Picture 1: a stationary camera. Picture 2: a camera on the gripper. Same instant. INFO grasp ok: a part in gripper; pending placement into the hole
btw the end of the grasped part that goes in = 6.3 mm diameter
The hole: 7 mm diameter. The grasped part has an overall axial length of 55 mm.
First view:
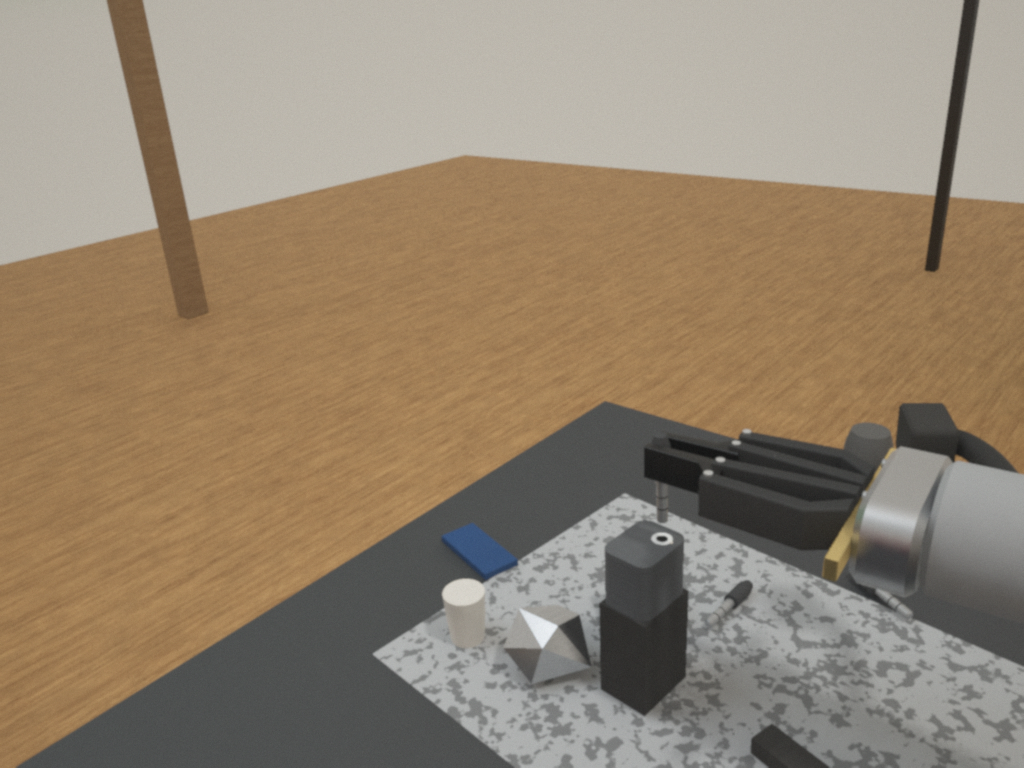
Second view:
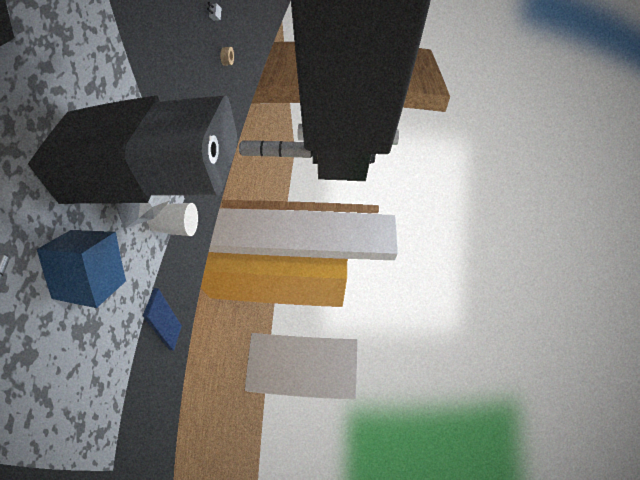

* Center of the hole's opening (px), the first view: [662, 538]
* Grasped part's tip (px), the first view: [662, 521]
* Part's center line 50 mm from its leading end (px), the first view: [660, 442]
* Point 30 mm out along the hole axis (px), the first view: [662, 493]
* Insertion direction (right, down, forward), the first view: [0.06, 0.91, 0.41]
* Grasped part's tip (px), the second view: [240, 148]
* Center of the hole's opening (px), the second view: [213, 149]
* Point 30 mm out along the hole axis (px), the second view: [283, 148]
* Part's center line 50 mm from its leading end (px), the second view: [363, 153]
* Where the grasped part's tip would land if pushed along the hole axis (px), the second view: [213, 148]
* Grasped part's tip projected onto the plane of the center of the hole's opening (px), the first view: [662, 539]
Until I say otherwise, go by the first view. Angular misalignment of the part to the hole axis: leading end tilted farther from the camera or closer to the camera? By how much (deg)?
Closer, 1.0°
